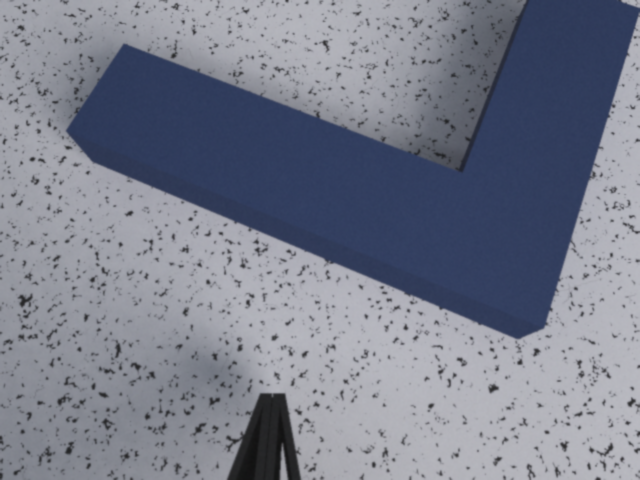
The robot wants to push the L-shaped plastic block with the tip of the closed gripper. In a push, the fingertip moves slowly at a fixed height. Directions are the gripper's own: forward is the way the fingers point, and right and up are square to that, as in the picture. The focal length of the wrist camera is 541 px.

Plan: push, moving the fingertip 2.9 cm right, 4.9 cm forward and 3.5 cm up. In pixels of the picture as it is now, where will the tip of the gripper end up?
(390, 174)

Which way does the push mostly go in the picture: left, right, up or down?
up

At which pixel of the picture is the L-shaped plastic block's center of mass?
(398, 156)

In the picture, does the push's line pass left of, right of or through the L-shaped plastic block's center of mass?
Through it

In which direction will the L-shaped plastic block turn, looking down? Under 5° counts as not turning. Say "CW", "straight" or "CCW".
straight

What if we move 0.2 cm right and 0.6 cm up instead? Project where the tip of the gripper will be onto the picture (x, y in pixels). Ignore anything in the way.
(280, 394)
